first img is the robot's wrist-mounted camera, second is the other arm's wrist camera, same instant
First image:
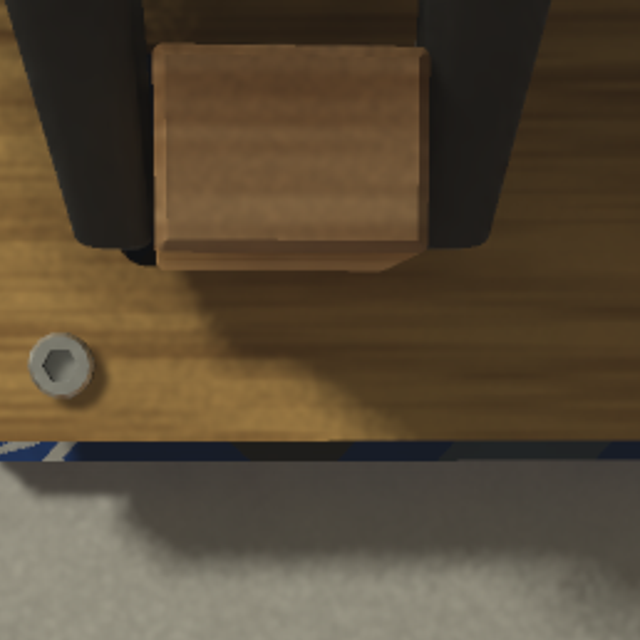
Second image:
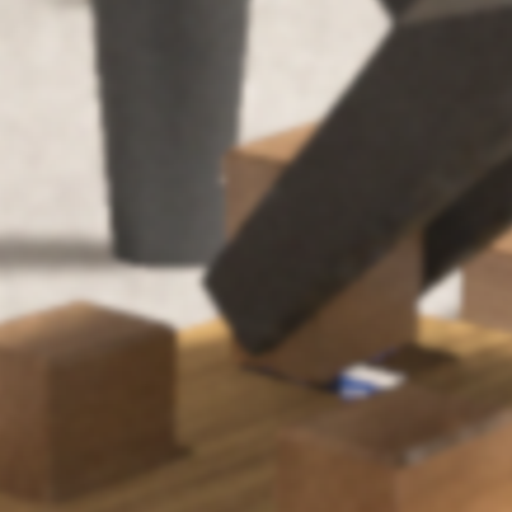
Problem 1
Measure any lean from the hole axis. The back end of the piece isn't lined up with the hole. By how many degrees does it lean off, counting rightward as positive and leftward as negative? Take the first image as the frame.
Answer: +4°
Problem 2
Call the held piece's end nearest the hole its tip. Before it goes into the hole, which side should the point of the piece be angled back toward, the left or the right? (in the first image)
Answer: It should be angled back toward the right.
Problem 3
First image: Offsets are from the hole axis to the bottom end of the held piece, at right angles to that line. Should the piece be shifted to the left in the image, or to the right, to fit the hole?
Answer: It should be shifted to the left.
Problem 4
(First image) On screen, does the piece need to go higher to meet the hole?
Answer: Yes
